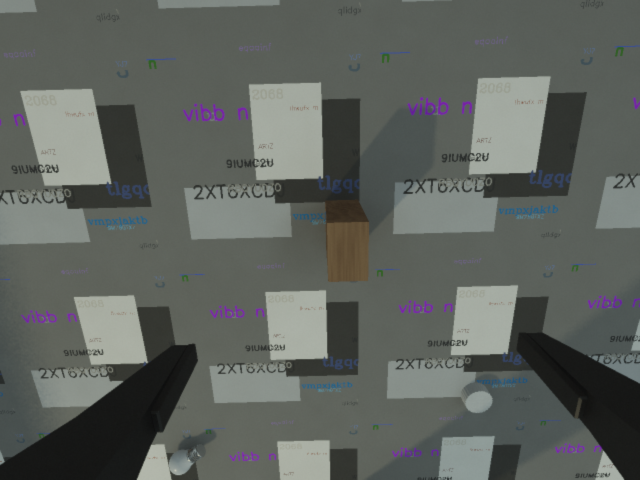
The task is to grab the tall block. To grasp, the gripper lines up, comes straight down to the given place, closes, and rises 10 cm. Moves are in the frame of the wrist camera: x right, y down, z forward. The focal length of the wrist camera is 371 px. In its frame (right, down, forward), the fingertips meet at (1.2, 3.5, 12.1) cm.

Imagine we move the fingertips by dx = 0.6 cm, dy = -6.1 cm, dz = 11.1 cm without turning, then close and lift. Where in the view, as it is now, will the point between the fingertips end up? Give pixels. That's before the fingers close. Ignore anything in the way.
(348, 197)

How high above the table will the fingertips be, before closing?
4.0 cm

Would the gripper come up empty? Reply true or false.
true

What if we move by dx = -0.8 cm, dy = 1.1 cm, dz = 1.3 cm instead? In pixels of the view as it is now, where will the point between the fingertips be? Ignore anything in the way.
(332, 365)

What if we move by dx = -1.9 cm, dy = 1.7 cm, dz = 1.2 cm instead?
(300, 384)
